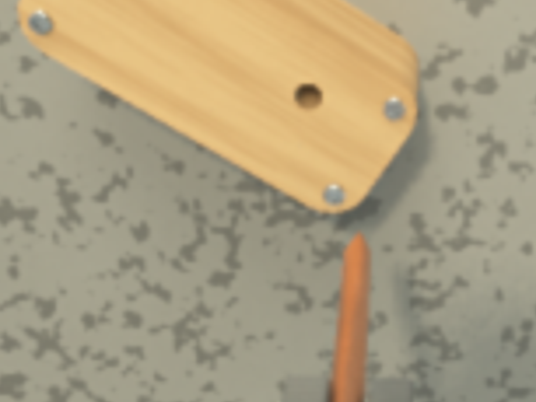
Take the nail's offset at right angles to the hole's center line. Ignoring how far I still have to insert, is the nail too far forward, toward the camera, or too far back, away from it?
It's too far back.
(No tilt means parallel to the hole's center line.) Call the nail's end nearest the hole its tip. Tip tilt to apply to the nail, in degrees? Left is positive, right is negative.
-3°
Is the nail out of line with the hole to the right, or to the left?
right
